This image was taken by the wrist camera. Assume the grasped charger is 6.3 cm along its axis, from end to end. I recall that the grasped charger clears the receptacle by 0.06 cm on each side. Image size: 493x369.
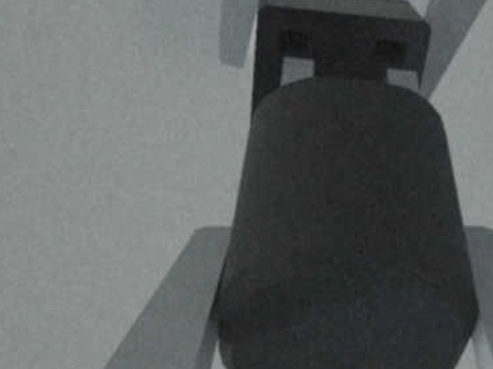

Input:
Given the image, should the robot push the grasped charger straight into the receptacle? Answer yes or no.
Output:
No. Tilt the grasped charger's back end 9° right and 13° closer to the camera, pivoting on its tip. Move the grasped charger 2.0 mm closer to the camera. Then slide it straight in.
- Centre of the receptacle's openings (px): (337, 86)
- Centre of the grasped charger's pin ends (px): (343, 106)
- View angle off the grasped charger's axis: 36°
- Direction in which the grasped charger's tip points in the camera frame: [0.01, -0.69, 0.72]
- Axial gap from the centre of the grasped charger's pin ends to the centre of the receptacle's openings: 8.0 mm
